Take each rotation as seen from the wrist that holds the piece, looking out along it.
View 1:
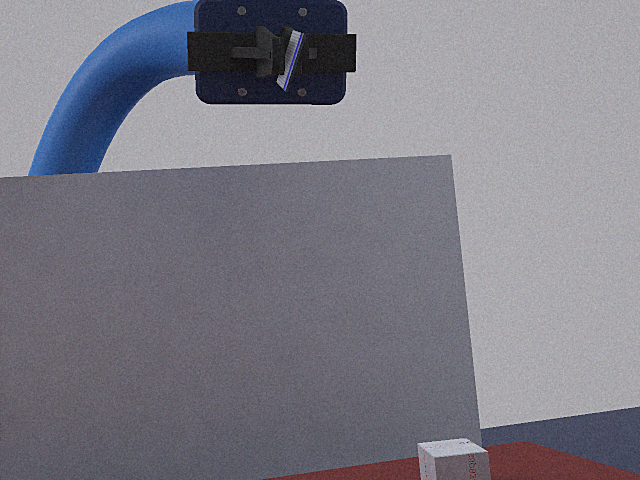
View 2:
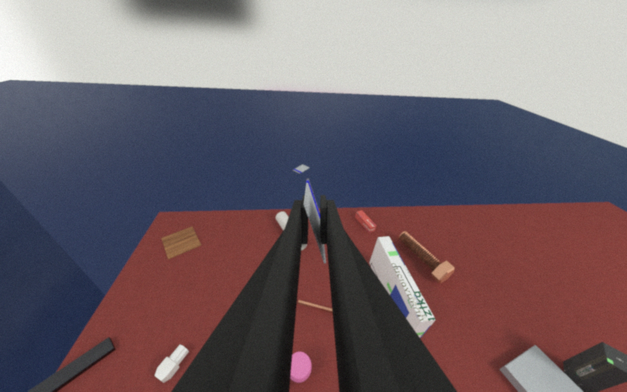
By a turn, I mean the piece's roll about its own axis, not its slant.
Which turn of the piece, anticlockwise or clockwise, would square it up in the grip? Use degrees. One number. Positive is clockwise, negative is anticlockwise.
18
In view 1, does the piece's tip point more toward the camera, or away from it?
toward
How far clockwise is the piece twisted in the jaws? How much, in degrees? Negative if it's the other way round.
-18
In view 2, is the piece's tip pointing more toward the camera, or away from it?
away
